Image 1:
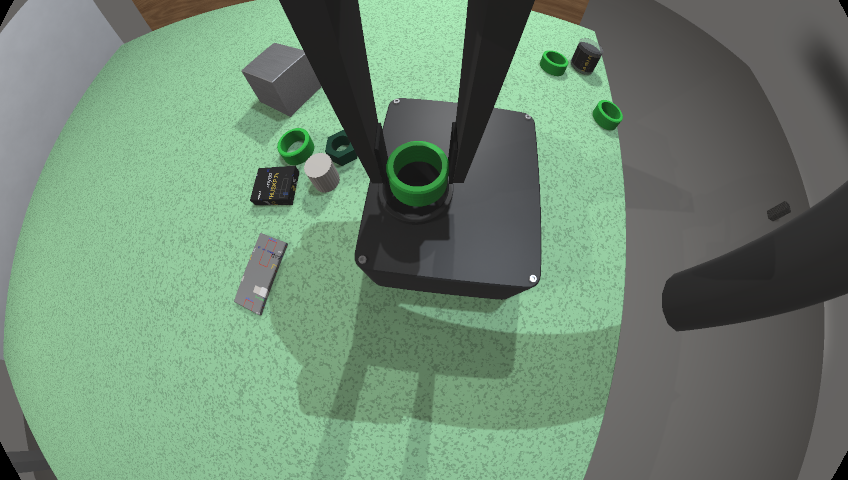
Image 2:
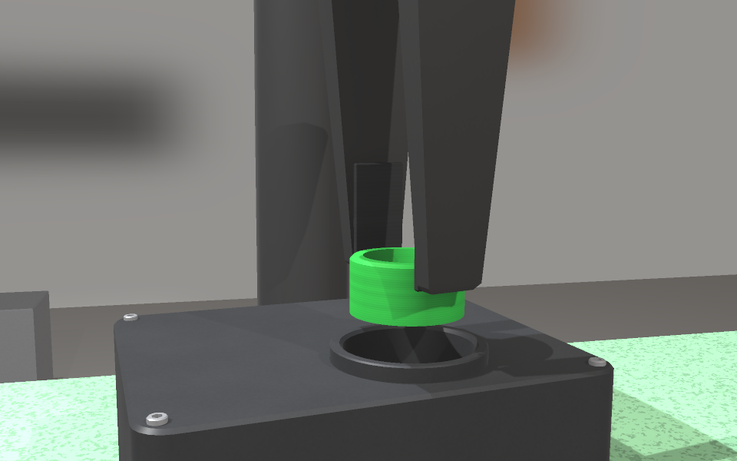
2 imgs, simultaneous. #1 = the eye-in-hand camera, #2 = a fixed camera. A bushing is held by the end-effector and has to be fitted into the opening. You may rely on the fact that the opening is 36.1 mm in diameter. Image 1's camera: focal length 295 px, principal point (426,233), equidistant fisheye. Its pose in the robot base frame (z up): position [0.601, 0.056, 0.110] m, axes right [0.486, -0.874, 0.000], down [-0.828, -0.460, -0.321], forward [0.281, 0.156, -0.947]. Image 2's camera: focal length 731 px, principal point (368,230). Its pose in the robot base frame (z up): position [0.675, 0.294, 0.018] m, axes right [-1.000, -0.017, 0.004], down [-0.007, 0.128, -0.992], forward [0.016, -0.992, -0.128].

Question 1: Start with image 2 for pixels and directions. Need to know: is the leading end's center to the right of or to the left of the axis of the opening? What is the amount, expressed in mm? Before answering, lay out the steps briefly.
Leading end at (406,311), opening at (408,342)
Gap along the axis ≈ 8.0 mm
Pushed straight in, it lands at (406,340)
Its miss has a component of 2.3 px to the left
Scale that way ≈ 3.65 px/mm
Offset = 2.3 / 3.65 = 0.6 mm
Final answer: 0.6 mm left
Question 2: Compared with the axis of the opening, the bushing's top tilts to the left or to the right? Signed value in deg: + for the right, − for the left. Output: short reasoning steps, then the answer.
Leading end at (406,311)
10 mm back along its center line: (407,275)
If it were straight, that would be at (407,275)
The difference has a component of 0.2 px to the right
At about 3.68 px/mm, that's 0.2 / 3.68 = 0.1 mm
Its top leans asin(0.1 / 10) = 1° that way, so its leading end points to the left
Final answer: +1
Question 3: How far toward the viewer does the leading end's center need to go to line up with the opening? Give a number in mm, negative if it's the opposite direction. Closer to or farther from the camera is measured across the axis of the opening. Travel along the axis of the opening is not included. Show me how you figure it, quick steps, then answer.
Image 2: leading end at (406,311), opening at (408,342)
Image 1: leading end at (418,180), opening at (415,186)
Let g be the gap along the axis, d the offset away from image 2's camera, and s the offset to the right in image 2
s ≈ -0.6 mm
In image 2 it looks 8.2 mm out along the axis: 0.96 g + 0.28 d = 8.2
In image 1 it looks 1.8 mm across the axis (right is positive): 0.81 d - 0.58 s = 1.8
Solving: g = 8.0 mm, d = 1.8 mm
Final answer: +1.8
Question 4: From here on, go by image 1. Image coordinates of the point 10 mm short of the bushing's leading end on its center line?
(417,170)
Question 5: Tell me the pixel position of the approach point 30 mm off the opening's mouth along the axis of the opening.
(413,157)
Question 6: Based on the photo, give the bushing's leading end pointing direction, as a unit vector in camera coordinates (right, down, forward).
[0.00, 0.32, 0.95]
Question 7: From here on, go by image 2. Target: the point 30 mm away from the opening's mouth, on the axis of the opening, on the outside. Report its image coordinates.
(409,233)
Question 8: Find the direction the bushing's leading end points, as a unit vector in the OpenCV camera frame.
[-0.01, 0.99, 0.13]
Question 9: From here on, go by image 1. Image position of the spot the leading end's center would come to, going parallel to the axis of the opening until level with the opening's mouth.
(418,187)
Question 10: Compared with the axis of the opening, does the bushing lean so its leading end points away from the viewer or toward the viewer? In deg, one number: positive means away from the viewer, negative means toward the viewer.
0
